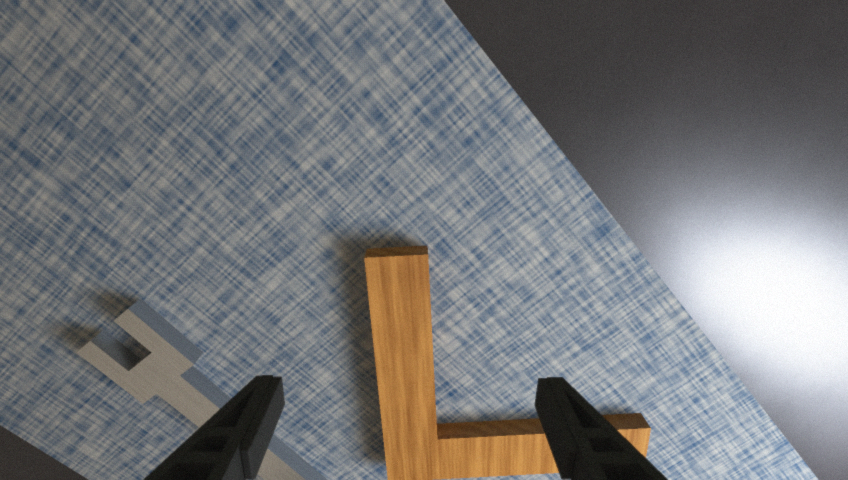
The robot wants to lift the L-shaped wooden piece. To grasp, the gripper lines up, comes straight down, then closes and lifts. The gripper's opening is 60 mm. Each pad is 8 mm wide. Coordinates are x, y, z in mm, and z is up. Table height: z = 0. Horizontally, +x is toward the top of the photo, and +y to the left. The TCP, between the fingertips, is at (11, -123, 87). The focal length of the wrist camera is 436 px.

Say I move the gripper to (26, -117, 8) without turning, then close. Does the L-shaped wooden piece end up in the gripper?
No.

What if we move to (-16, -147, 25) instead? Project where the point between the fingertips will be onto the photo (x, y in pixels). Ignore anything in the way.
(476, 340)

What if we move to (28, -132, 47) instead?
(441, 257)

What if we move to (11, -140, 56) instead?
(468, 320)

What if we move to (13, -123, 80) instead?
(411, 366)

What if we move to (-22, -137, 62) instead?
(459, 420)

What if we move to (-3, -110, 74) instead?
(367, 399)

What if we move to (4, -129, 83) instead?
(436, 401)
